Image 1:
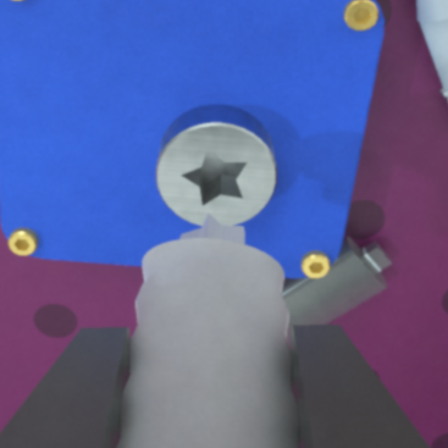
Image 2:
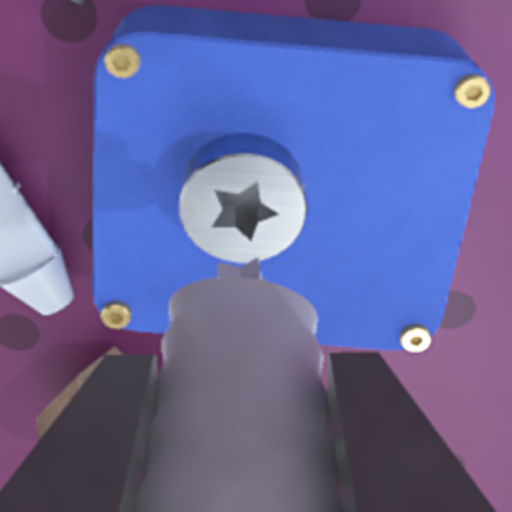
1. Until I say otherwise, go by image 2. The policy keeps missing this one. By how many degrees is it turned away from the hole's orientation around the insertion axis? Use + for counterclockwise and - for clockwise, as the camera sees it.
-3°
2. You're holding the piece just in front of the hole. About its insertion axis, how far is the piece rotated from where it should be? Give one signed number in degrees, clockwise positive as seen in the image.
+3°
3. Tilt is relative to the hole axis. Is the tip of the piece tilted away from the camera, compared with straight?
Yes
